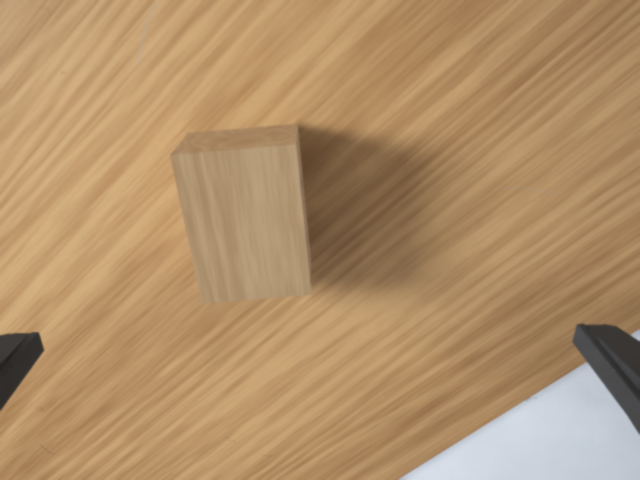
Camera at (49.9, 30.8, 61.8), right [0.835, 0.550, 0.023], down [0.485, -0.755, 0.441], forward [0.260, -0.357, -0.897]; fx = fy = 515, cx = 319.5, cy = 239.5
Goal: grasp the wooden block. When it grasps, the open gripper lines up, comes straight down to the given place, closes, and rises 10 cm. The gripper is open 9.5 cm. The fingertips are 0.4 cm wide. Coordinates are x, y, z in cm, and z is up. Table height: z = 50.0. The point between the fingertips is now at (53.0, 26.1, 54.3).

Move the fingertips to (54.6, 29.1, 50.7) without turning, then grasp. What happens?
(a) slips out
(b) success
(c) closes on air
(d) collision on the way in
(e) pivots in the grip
d

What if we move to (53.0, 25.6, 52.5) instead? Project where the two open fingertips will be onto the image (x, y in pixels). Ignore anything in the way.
(72, 306) and (516, 300)
